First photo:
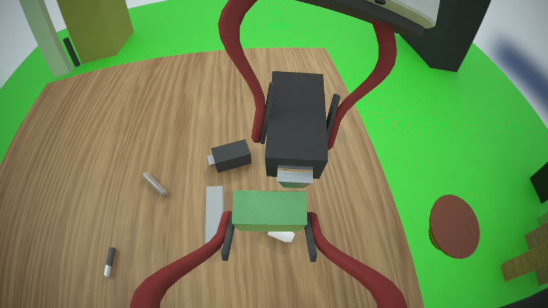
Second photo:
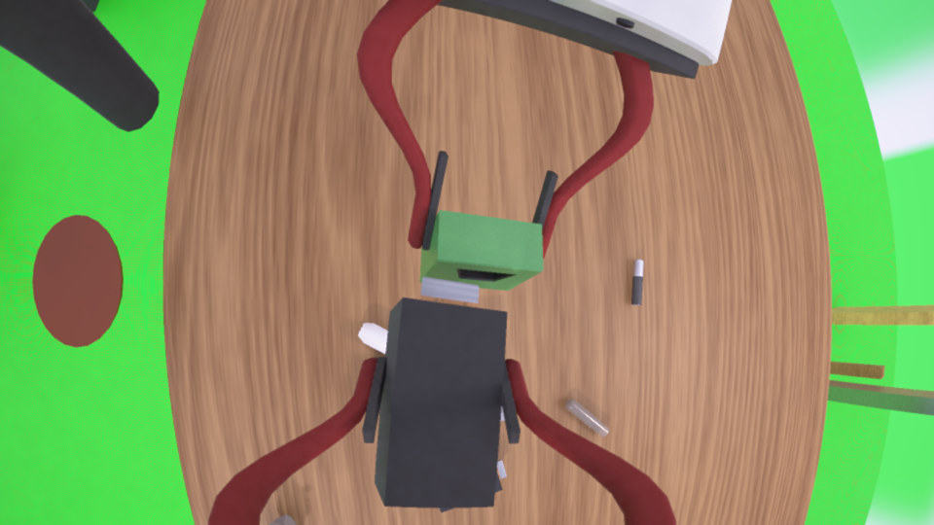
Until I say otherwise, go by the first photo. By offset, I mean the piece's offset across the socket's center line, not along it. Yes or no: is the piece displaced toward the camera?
Yes
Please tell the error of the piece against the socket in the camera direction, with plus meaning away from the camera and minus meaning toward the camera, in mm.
-3.7 mm
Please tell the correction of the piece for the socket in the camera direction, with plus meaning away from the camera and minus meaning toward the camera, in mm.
+3.7 mm
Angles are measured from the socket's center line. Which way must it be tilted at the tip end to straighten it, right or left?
right
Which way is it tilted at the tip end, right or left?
left
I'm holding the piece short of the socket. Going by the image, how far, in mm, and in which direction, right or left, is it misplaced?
12.8 mm, right
